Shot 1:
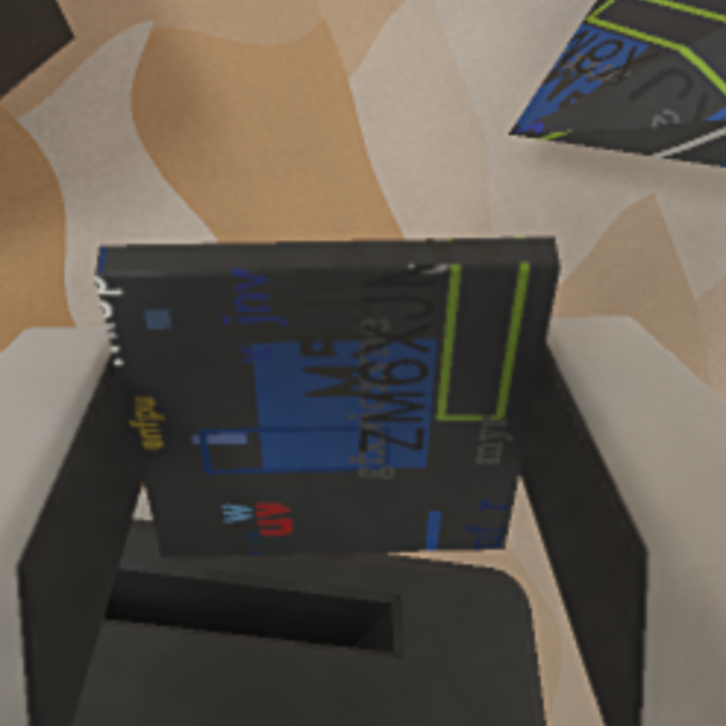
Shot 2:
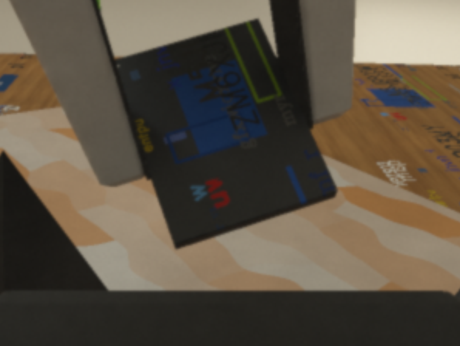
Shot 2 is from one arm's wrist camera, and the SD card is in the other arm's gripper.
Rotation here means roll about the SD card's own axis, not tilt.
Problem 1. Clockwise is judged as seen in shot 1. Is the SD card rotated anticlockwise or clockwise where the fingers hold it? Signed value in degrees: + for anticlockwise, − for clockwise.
0
